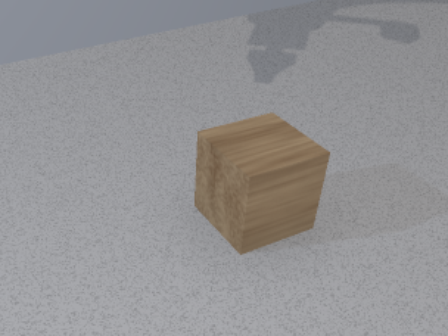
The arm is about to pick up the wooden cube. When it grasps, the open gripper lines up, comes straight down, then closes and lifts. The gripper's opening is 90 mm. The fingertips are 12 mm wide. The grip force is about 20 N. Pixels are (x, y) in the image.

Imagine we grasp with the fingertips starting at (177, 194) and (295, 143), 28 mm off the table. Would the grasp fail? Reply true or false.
false
